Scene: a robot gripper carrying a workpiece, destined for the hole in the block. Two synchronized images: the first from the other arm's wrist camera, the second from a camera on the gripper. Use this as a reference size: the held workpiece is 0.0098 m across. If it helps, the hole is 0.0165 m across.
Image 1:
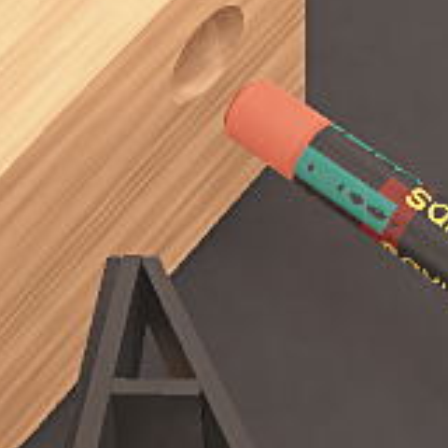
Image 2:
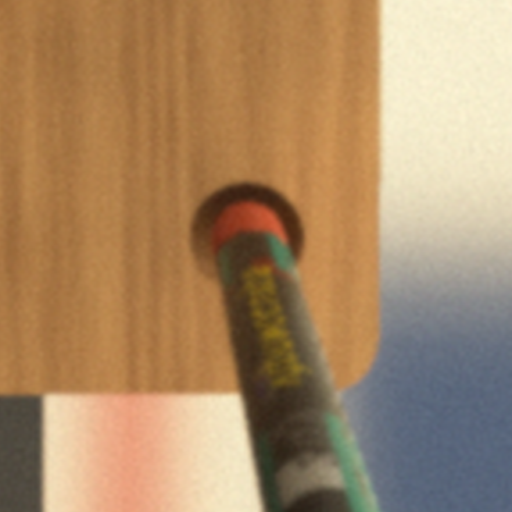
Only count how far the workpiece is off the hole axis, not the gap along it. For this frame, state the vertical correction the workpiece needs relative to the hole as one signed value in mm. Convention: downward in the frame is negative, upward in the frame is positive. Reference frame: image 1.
+3 mm
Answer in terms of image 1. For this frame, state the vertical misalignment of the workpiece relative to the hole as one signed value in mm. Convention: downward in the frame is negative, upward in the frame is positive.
-3 mm
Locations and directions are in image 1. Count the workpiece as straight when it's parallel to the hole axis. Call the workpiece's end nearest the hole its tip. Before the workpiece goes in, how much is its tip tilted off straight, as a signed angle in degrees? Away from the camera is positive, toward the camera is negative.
+4.2°
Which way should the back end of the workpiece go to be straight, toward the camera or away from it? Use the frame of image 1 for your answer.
Away from the camera, by 4.2°.
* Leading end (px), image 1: (242, 104)
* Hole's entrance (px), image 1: (207, 54)
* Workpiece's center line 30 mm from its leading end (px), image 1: (414, 222)
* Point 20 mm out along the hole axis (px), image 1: (317, 127)
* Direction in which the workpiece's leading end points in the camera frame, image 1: [-0.77, -0.55, 0.32]
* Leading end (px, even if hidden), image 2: (246, 236)
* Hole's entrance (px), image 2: (246, 238)
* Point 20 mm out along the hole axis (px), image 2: (248, 288)
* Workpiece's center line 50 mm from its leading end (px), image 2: (283, 375)
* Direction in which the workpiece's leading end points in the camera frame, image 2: [-0.07, -0.05, 1.00]
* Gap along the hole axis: 9 mm
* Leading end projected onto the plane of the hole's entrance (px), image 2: (245, 214)
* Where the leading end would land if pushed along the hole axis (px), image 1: (192, 71)
